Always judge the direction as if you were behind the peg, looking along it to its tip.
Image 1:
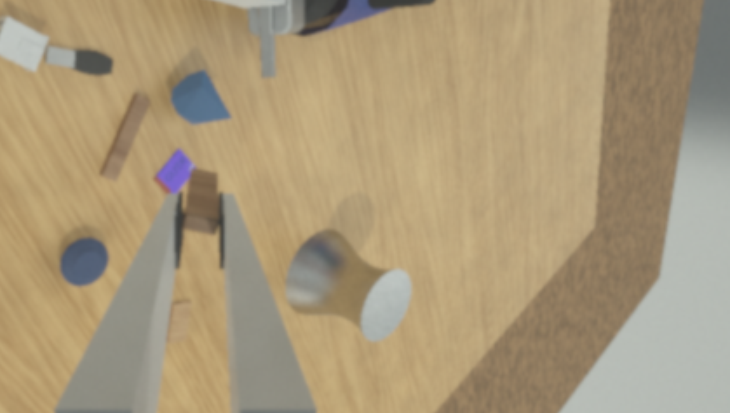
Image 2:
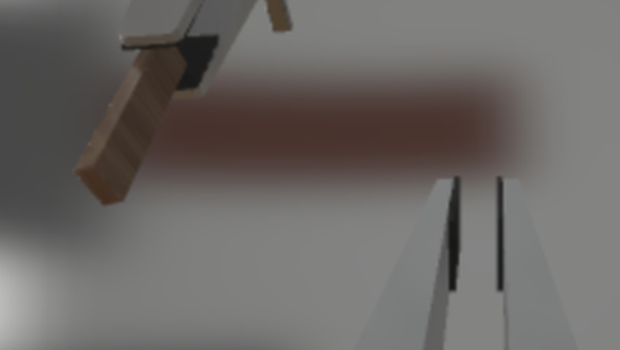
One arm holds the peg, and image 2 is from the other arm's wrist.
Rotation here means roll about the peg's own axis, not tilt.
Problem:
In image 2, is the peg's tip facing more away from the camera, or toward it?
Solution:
Toward
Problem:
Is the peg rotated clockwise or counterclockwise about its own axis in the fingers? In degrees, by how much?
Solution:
12° clockwise
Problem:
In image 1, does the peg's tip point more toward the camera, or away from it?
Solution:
Away
